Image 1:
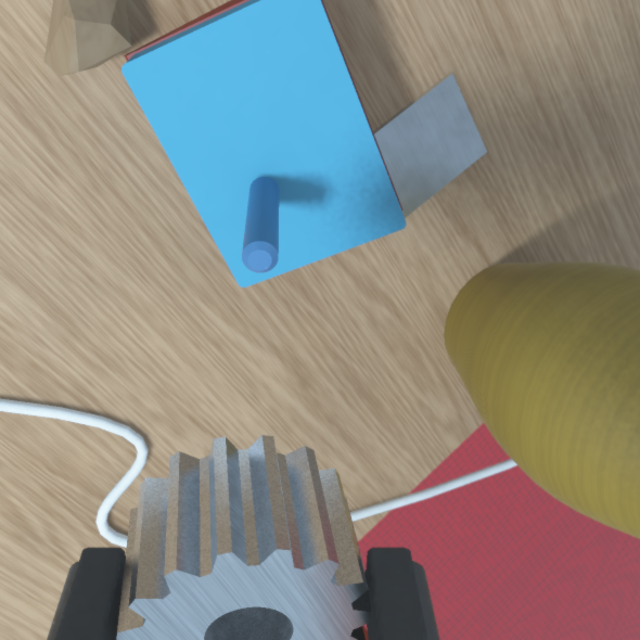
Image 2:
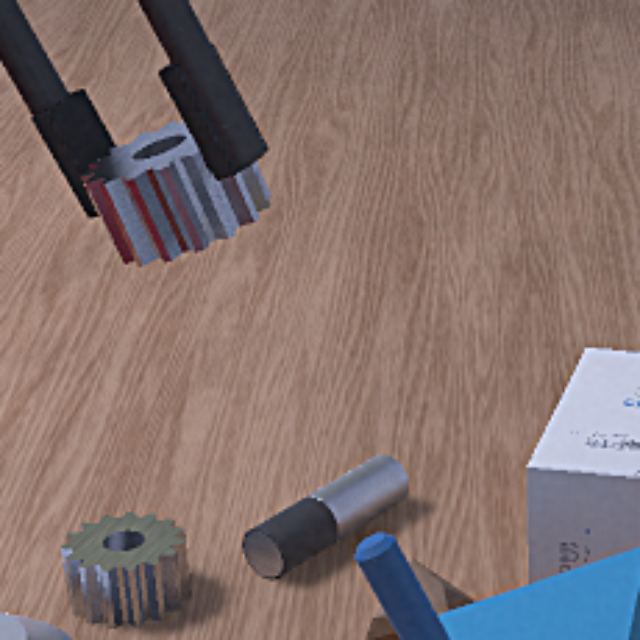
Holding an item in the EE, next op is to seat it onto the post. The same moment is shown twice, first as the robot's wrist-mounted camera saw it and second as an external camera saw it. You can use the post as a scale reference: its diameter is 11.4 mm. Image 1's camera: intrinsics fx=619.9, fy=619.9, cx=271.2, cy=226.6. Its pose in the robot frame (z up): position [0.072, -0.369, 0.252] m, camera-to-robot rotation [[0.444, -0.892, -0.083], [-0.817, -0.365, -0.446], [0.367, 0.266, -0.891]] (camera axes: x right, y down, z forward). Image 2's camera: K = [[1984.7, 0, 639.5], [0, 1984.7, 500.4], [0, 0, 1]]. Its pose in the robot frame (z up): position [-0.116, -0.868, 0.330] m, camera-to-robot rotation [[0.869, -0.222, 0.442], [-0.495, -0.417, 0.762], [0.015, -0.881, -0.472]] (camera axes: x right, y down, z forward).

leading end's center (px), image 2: (195,227)
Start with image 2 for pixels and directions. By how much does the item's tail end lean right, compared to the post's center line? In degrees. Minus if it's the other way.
4.7
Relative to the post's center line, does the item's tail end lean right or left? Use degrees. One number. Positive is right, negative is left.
4.7
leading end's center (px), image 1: (240,514)
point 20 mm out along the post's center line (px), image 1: (257,296)
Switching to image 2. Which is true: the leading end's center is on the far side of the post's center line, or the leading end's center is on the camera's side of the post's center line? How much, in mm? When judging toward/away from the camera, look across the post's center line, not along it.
0.5 mm to the far side
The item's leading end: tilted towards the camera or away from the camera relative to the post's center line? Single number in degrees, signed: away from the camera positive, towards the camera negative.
5.4
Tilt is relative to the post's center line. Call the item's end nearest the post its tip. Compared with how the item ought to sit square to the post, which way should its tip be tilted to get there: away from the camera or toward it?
Toward it
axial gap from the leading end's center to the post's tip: 90.2 mm
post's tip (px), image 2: (371,541)
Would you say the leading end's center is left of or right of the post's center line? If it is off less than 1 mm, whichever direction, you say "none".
none
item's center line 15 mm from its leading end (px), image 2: (169,169)
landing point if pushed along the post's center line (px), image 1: (257,260)
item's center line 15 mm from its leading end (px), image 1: (246,597)
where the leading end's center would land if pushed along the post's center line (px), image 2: (369,541)
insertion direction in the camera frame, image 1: [0.02, -0.46, 0.89]
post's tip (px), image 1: (259,260)
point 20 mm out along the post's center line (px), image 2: (334,475)
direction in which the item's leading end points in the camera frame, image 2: [0.30, 0.83, 0.47]
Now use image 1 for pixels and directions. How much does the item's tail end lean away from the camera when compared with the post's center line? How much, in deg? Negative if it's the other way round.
-0.6
